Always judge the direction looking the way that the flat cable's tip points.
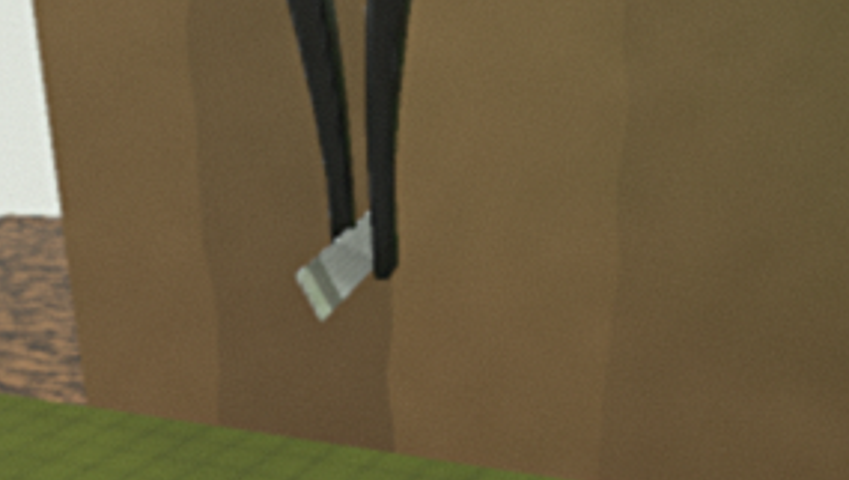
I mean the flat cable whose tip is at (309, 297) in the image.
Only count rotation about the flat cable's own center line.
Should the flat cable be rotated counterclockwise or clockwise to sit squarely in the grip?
Counterclockwise
